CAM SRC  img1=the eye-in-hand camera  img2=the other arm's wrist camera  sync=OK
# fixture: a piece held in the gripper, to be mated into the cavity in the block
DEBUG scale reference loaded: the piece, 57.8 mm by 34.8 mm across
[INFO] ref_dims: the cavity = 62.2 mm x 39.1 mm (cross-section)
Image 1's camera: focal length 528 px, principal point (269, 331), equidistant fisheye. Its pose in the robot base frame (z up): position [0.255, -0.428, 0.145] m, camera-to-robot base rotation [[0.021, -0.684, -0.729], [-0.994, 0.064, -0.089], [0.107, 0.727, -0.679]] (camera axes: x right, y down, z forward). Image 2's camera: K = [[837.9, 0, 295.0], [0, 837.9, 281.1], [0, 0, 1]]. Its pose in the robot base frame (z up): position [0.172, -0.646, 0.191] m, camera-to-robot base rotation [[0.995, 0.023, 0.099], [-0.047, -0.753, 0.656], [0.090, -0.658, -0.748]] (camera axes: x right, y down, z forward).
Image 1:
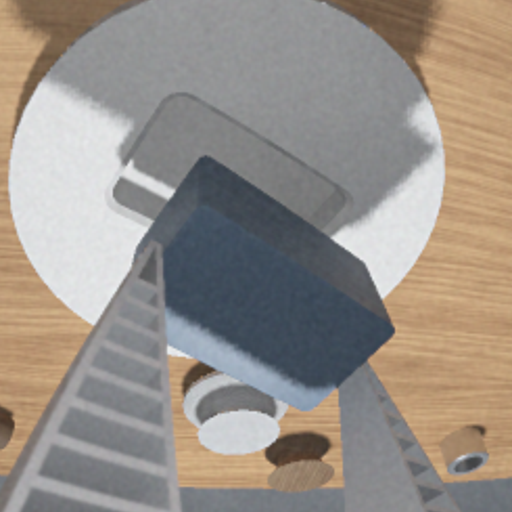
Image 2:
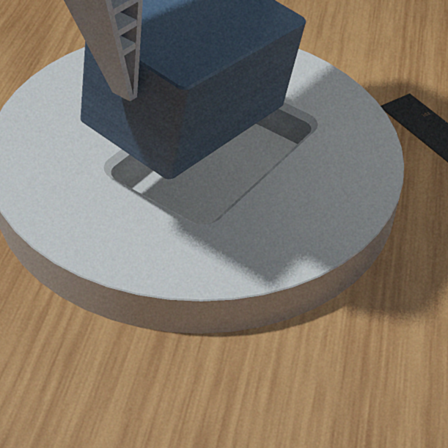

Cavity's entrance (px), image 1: (231, 199)
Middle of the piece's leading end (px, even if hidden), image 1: (253, 257)
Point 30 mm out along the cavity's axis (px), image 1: (238, 265)
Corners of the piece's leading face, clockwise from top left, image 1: (204, 154), (366, 265), (293, 340), (135, 251)
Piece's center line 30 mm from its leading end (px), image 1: (262, 322)
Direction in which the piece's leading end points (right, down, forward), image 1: [-0.09, -0.62, 0.78]
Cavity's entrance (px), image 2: (215, 144)
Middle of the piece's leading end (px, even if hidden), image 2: (187, 112)
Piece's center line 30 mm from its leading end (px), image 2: (202, 25)
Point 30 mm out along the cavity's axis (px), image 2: (217, 65)
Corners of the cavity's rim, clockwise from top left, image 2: (104, 168), (223, 77), (317, 122), (205, 224)
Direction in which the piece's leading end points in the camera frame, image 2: [-0.23, 0.66, 0.71]
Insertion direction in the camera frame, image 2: [-0.09, 0.66, 0.75]
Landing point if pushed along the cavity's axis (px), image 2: (187, 153)
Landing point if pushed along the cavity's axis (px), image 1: (249, 223)
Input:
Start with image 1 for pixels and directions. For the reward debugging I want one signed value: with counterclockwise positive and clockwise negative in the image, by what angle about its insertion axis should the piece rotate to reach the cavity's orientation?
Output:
2°
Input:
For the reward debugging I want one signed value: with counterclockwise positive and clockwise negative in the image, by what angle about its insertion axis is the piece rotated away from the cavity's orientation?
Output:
-2°
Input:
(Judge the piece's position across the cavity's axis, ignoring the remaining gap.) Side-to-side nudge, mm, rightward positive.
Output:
-4.4 mm
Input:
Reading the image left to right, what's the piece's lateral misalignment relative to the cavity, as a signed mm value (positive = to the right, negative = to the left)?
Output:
+4.4 mm
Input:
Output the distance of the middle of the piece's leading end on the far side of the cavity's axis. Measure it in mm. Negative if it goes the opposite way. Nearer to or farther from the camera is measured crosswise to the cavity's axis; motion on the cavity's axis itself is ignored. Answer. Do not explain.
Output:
+9.2
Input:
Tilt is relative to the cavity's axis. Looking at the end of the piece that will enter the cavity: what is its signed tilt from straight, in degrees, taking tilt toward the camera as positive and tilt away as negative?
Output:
-8°
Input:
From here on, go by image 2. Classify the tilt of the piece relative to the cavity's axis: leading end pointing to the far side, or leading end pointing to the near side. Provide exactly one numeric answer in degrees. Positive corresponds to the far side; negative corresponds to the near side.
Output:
-1
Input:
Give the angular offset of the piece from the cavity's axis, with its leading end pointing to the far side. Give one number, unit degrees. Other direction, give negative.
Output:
-1
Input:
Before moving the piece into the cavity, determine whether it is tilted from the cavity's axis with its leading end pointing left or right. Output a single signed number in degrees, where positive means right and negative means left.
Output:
-8
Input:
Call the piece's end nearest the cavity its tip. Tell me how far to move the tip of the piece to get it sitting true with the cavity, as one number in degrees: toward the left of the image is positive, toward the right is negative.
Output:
-8°
